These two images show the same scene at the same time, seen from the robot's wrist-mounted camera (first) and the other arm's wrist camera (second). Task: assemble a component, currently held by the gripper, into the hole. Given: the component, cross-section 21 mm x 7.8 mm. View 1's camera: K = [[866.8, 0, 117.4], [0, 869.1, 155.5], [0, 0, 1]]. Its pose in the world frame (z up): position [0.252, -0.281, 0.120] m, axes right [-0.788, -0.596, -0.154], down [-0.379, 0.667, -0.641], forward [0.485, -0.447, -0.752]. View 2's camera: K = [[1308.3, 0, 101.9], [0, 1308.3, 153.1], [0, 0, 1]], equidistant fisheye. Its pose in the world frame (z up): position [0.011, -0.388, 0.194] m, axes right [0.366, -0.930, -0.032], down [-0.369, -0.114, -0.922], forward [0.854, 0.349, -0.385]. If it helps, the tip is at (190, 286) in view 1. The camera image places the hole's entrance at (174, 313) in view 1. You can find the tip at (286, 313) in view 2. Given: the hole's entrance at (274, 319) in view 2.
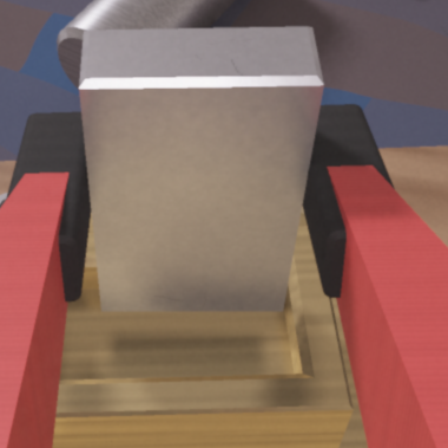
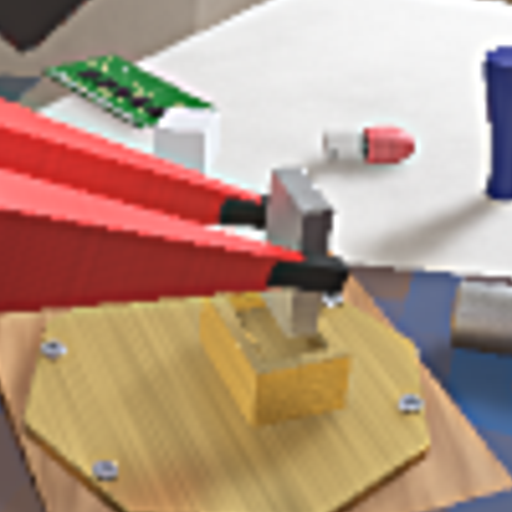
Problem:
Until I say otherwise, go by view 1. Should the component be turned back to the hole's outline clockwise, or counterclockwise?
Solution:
counterclockwise
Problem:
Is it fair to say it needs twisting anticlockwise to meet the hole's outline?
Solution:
Yes
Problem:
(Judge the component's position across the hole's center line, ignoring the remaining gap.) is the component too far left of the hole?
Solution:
no
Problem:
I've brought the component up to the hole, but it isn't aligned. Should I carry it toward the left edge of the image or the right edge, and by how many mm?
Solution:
The left edge, 2 mm
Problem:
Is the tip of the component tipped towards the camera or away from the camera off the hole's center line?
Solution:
Towards
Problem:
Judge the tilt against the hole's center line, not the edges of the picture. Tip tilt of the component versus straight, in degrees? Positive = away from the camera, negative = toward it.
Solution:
-2°
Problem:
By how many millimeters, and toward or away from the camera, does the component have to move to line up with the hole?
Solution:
2 mm toward the camera.
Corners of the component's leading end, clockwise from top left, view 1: (108, 263), (271, 263), (276, 309), (106, 310)
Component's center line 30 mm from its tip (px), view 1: (197, 105)
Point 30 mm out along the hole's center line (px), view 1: (177, 150)
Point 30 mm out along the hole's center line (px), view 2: (283, 218)
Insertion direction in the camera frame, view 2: [0.00, 0.87, 0.48]
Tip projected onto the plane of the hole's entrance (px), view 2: (285, 322)
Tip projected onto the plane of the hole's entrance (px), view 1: (190, 298)
